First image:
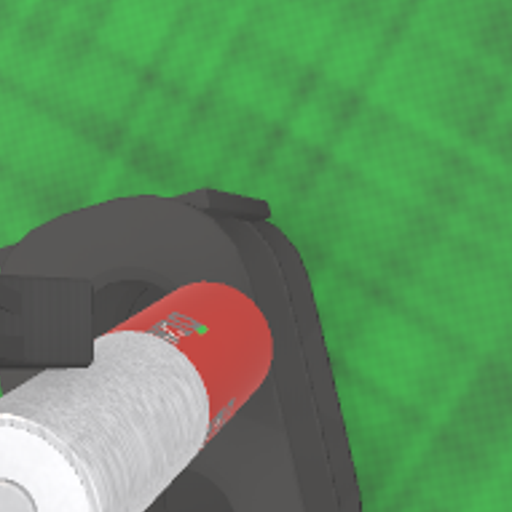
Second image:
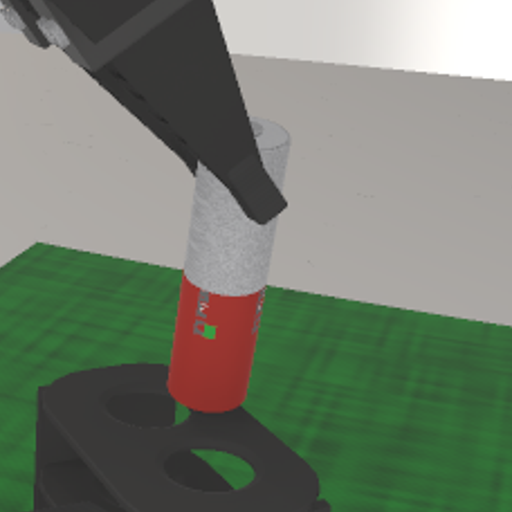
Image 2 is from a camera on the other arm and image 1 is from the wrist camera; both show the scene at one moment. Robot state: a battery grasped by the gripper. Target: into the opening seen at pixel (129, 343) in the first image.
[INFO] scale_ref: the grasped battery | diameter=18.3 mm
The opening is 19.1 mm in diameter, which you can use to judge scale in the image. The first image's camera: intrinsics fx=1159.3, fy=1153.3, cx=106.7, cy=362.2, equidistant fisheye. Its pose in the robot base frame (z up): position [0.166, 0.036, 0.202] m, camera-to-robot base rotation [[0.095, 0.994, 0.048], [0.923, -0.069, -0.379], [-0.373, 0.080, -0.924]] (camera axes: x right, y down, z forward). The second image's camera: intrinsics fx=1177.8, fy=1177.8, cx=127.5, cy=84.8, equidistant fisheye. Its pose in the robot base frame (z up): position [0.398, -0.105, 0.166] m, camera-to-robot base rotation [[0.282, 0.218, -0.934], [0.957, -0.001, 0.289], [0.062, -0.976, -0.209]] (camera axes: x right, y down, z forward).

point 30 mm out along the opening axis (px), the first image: [43, 358]
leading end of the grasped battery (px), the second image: [206, 389]
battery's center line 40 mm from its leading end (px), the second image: [231, 238]

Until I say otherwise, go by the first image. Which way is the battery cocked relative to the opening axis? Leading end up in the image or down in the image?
up

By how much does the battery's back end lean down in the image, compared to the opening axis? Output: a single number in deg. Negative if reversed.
10
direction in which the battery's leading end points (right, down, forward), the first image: [0.36, -0.25, 0.90]
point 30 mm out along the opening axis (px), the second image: [158, 282]

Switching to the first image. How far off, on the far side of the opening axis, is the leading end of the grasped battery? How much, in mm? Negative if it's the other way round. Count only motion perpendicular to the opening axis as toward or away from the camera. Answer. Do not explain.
-13.3
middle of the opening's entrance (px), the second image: [148, 404]
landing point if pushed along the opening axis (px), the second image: [205, 401]
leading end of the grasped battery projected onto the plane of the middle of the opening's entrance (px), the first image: [216, 343]

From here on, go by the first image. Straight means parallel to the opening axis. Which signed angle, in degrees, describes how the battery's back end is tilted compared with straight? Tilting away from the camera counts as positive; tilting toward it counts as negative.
+2°

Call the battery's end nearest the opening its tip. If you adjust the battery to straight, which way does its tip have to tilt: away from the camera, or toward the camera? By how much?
Away from the camera, 2 degrees
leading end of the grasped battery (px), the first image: [210, 344]
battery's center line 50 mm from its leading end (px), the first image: [71, 457]
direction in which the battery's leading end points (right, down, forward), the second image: [-0.10, 0.92, 0.37]

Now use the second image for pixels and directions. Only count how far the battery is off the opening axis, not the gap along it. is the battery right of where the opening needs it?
yes

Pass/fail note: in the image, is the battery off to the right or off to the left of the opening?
Off to the right
